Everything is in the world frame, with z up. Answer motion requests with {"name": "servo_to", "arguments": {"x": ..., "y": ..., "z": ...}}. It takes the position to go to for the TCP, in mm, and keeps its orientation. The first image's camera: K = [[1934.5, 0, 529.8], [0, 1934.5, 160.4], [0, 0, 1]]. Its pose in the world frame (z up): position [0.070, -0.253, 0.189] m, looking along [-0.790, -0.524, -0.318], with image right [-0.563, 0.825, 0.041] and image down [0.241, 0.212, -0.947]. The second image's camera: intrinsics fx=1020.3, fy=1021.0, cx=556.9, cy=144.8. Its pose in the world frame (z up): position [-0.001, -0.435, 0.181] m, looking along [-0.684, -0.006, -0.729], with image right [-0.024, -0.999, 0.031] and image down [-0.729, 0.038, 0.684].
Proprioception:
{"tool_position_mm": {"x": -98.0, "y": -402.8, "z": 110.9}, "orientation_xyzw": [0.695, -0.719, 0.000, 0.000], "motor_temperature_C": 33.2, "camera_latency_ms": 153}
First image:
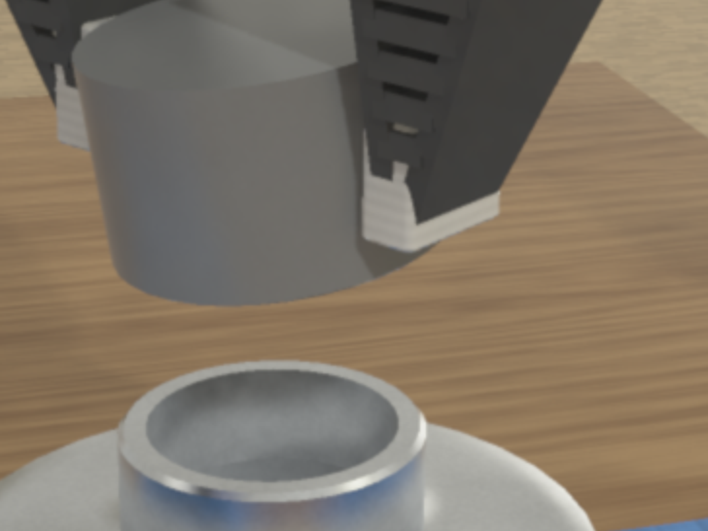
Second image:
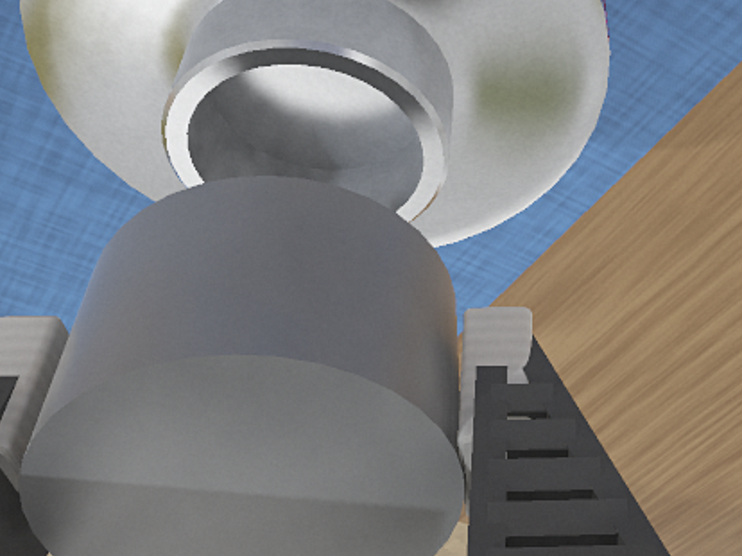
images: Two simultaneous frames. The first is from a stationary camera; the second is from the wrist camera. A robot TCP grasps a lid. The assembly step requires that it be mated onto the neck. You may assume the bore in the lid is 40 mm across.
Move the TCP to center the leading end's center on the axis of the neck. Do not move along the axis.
{"name": "servo_to", "arguments": {"x": -95.7, "y": -402.9, "z": 110.9}}
